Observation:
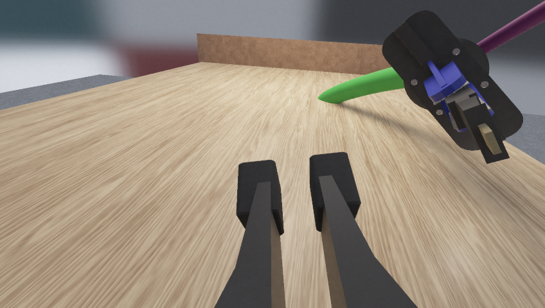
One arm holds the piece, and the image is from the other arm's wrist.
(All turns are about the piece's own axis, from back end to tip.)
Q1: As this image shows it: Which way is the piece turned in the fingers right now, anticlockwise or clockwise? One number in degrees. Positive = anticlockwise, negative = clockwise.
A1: -12.6
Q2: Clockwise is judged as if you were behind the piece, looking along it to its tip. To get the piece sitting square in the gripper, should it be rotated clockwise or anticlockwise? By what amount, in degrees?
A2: clockwise, 12.6°
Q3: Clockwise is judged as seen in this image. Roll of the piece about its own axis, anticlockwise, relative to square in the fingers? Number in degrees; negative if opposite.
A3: -12.6
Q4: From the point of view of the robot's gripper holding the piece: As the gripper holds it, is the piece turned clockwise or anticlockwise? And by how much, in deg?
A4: anticlockwise, 12.6°
